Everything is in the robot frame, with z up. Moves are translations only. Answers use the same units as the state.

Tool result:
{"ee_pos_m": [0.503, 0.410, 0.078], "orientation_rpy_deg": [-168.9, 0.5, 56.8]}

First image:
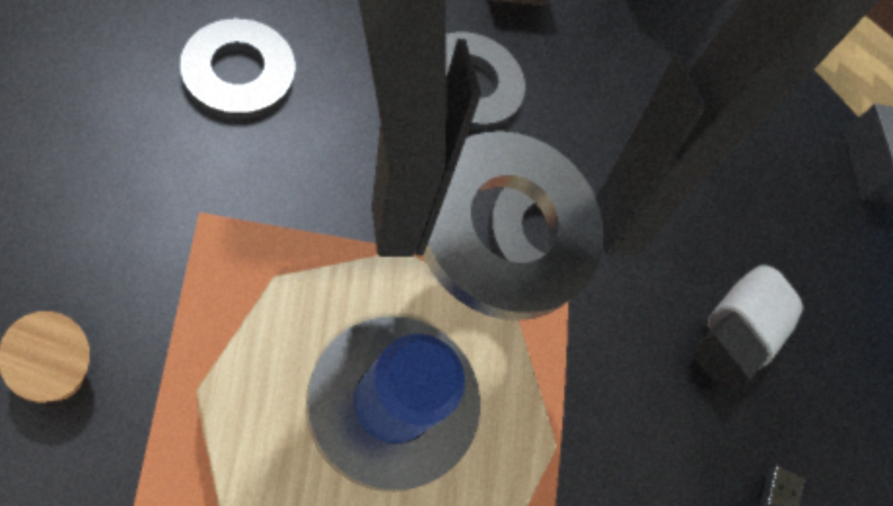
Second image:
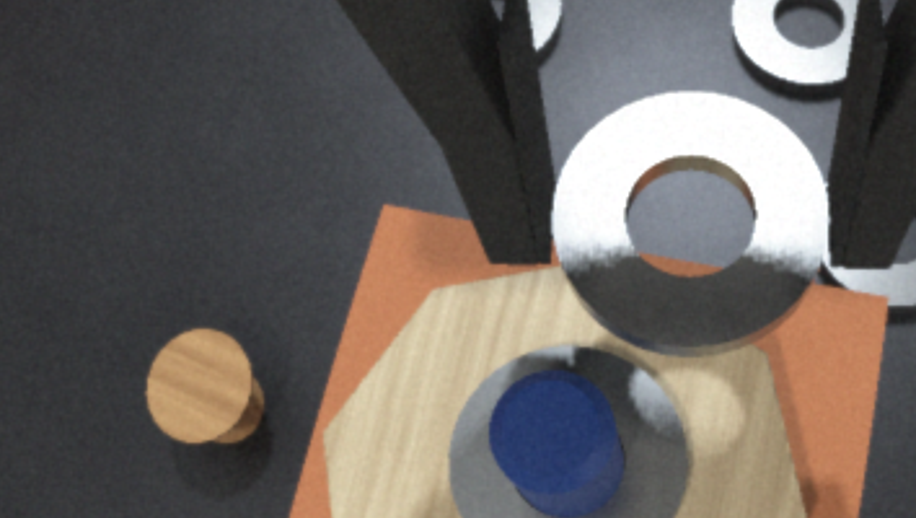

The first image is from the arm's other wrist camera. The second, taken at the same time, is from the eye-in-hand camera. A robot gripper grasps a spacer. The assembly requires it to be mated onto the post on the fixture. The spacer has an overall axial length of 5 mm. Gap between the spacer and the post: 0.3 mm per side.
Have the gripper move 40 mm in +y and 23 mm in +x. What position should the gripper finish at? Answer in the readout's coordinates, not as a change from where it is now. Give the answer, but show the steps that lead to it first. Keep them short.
Now at [0.503, 0.410, 0.078]
Move by [0.023, 0.040, 0.000]
x: 0.503 + 0.023 = 0.526
y: 0.410 + 0.040 = 0.450
z: 0.078 + 0.000 = 0.078
Answer: [0.526, 0.450, 0.078]

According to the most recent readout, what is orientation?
[-168.9, 0.5, 56.8]
